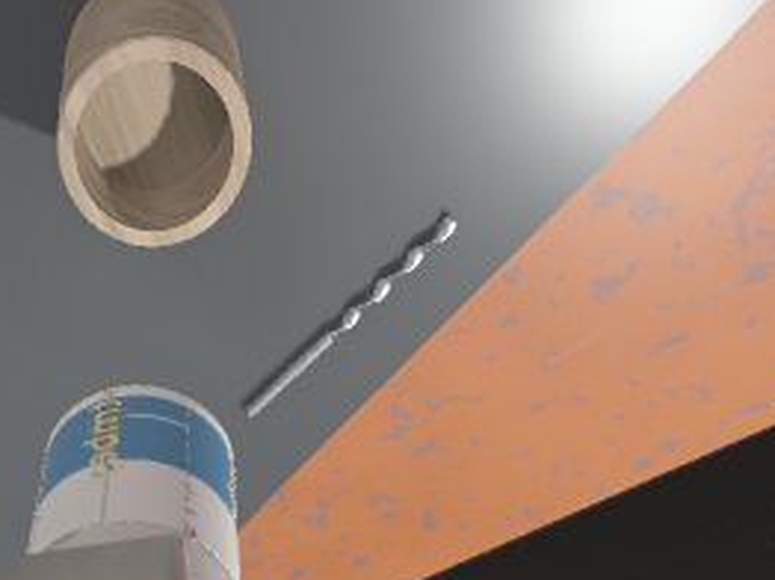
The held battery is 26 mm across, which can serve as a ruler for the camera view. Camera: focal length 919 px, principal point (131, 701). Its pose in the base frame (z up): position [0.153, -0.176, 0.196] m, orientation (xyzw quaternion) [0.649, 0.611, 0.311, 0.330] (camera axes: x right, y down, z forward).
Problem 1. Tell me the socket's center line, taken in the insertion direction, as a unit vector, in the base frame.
[0.00, 0.00, -1.00]
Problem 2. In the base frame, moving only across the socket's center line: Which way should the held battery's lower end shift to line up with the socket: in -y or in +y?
+y
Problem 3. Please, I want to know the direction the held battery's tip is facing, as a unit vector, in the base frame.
[0.09, 0.04, -1.00]
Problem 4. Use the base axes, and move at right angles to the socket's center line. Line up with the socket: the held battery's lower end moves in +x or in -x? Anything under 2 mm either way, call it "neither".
-x
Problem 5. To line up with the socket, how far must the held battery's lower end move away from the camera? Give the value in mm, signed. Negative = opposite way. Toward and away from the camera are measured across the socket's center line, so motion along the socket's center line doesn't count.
-13.1
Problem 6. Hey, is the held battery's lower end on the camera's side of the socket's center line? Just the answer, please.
No
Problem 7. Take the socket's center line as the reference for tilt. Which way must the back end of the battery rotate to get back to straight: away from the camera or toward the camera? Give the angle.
Away from the camera, 5°
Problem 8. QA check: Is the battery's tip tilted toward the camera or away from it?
The tip is tilted 5° away from the camera.
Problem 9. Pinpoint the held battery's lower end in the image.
(139, 470)
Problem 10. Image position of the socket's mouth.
(154, 151)
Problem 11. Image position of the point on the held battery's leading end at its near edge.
(137, 383)
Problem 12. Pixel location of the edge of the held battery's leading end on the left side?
(45, 470)
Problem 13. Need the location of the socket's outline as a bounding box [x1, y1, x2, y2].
[74, 59, 233, 231]
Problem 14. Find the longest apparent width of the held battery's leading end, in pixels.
189 px
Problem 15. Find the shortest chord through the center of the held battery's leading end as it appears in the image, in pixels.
159 px
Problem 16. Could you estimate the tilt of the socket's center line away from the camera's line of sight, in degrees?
23 degrees
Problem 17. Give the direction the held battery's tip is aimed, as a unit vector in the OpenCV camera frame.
[0.05, -0.75, 0.66]
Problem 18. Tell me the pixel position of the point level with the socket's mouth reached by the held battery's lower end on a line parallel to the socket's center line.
(137, 230)
